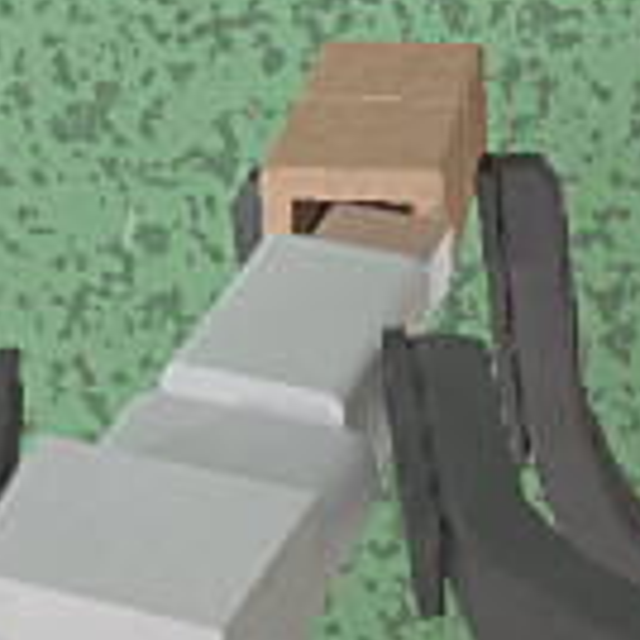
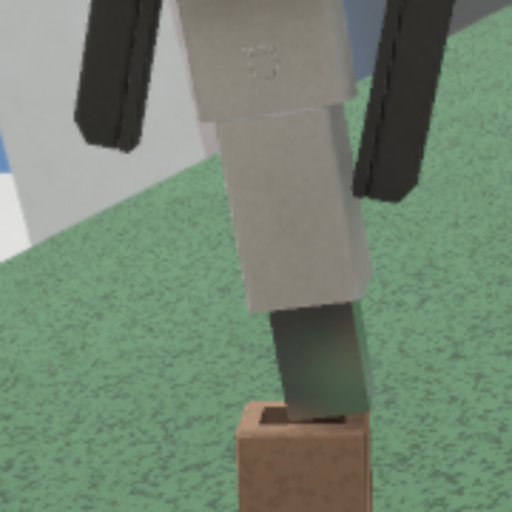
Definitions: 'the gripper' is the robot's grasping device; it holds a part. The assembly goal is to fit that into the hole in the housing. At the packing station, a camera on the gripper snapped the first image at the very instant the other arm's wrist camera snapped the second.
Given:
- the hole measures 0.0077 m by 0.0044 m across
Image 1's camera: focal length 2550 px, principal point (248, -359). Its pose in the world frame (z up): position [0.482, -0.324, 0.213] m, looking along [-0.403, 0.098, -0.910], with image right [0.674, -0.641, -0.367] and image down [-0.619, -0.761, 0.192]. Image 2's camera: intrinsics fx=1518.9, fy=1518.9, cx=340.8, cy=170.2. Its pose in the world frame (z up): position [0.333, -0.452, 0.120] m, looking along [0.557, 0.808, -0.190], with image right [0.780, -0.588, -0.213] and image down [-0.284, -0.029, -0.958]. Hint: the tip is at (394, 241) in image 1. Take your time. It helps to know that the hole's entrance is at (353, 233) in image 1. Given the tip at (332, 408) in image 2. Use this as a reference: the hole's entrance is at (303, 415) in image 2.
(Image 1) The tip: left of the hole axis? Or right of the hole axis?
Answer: Right

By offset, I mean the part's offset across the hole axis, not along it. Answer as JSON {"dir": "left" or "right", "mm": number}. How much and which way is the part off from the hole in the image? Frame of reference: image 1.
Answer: {"dir": "right", "mm": 3}

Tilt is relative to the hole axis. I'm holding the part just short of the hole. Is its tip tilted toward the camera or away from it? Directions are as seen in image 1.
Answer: Toward the camera.

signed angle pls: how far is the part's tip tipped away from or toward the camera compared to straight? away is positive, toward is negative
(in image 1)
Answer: -2.6°

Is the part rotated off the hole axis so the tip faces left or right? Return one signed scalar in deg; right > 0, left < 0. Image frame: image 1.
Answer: 7.2

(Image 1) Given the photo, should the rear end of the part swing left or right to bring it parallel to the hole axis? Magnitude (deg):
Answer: 7.2 deg right
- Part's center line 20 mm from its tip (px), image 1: (294, 390)
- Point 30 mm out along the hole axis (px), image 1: (260, 477)
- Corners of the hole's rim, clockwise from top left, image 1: (290, 198), (413, 202), (415, 269), (293, 264)
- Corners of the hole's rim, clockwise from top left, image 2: (263, 407), (347, 406), (344, 423), (258, 424)
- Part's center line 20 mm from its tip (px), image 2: (294, 193)
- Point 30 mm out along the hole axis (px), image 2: (289, 84)
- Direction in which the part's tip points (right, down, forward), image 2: [0.17, 0.97, 0.19]
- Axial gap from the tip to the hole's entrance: 1 mm
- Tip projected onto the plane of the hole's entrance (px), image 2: (333, 415)
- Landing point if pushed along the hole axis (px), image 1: (395, 237)
